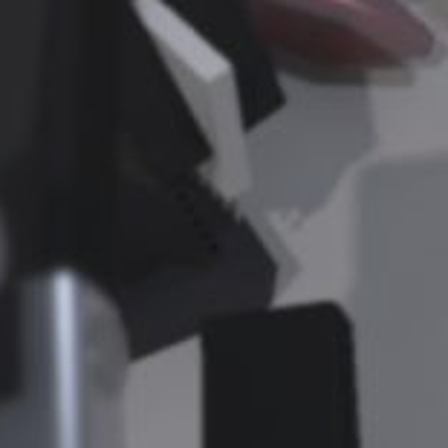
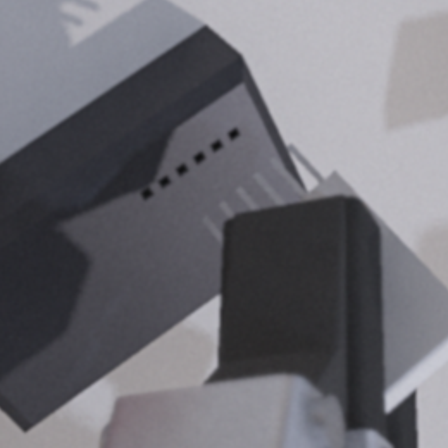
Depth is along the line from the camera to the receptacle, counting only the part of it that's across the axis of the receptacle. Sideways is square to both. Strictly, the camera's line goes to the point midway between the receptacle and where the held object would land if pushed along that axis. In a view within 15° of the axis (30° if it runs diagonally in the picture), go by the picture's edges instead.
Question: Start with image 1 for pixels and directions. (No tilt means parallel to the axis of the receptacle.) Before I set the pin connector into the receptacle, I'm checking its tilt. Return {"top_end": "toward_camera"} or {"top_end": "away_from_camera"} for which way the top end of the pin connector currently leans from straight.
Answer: {"top_end": "toward_camera"}

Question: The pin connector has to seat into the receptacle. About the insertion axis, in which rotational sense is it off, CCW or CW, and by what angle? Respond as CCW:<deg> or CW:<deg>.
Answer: CCW:9.8

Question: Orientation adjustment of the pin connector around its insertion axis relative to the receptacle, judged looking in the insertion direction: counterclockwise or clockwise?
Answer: clockwise

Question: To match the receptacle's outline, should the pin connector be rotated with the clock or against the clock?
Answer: with

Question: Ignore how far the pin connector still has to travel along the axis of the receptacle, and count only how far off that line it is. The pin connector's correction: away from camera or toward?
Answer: Away from the camera.

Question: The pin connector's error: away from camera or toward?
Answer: Toward the camera.

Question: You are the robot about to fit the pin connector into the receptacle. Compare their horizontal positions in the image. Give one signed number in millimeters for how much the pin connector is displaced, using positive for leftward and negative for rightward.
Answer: -1.9 mm

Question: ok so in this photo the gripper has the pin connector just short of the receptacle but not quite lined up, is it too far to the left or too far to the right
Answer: too far to the right

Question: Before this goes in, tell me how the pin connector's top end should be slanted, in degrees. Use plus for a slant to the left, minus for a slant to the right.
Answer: -9.5°

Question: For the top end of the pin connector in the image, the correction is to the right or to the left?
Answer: right

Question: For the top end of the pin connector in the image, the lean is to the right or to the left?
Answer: left
